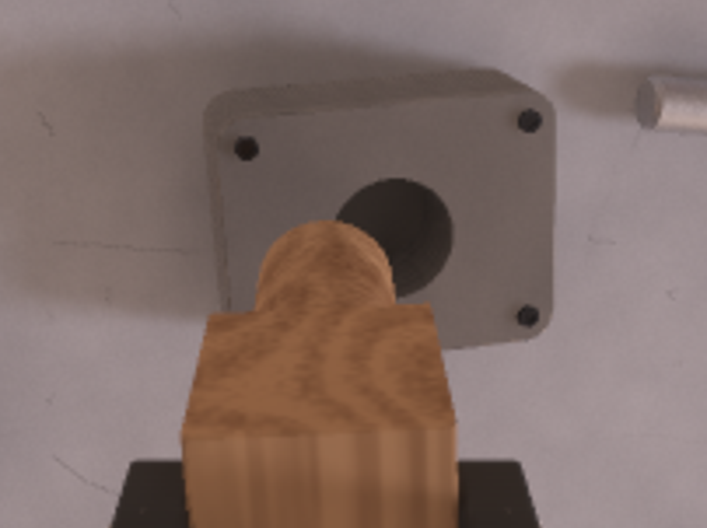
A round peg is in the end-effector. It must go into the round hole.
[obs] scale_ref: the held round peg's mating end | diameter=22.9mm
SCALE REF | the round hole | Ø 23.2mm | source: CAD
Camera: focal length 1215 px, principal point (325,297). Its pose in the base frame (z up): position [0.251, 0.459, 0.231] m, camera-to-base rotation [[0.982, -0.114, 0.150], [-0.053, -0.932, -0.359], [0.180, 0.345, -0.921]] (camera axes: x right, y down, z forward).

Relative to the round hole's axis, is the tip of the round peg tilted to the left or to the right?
Right

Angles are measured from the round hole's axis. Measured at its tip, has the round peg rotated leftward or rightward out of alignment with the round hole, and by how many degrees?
Rightward, 10°

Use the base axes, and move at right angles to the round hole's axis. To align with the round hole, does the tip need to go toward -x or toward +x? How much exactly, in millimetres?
15.2 mm +x

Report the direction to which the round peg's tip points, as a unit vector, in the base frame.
[0.18, 0.00, -0.98]

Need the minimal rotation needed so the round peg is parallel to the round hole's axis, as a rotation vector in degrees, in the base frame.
[0, 10, 0]

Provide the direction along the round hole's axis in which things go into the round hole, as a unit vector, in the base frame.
[0.00, 0.00, -1.00]
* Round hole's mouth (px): (392,239)
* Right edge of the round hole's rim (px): (453,236)
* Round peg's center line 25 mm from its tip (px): (325,342)
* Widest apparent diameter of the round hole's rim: 127 px
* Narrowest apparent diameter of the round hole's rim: 116 px
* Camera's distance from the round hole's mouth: 22.3 cm
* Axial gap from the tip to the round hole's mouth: 14.4 mm
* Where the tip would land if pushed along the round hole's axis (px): (311,258)
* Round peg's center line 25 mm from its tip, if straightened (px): (355,339)
